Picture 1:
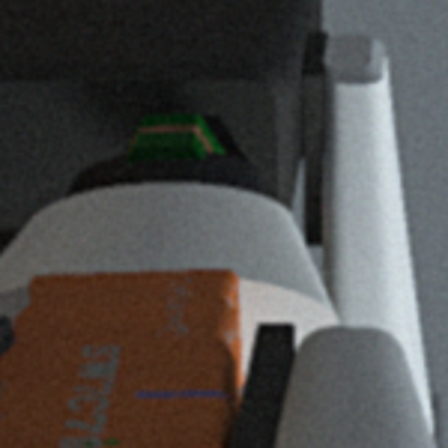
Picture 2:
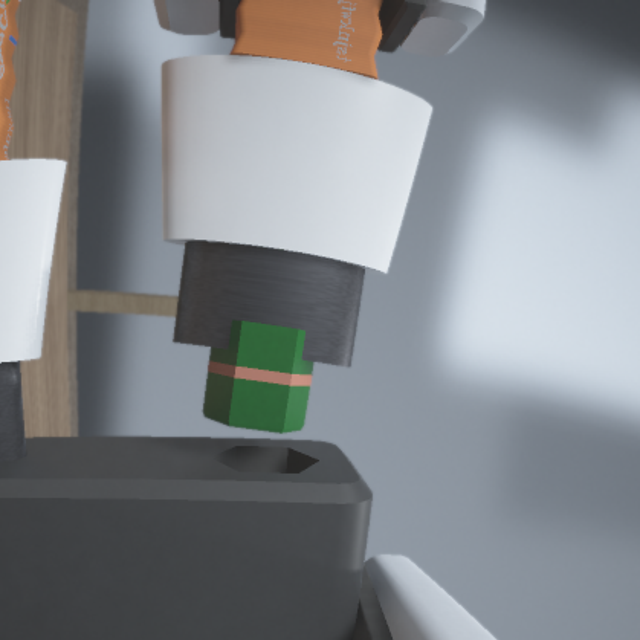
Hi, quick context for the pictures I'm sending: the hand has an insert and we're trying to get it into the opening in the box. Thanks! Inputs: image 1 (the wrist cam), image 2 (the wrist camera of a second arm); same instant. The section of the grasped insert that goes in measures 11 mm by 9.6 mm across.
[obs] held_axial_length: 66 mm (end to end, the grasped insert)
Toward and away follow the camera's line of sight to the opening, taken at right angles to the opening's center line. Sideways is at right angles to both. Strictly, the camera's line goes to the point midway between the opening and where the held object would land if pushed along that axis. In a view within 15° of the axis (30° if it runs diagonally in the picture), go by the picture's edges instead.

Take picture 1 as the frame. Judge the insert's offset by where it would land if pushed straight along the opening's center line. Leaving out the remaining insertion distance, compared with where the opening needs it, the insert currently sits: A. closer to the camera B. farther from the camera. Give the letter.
A
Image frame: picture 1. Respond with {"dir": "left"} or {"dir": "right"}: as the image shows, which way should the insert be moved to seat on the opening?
{"dir": "right"}
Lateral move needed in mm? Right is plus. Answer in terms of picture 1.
2.0 mm
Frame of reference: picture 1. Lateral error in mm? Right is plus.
-2.0 mm
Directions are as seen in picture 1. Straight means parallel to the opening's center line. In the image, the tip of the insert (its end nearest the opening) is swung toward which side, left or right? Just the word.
left
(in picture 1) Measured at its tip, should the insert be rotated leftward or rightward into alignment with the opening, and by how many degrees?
Rightward, 4°
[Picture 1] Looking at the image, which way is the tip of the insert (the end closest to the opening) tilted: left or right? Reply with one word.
left
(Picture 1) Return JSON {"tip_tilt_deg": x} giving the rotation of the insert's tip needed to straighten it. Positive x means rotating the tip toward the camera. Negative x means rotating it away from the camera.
{"tip_tilt_deg": 6}
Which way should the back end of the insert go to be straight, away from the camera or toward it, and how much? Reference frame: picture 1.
Away from the camera, 6 degrees.
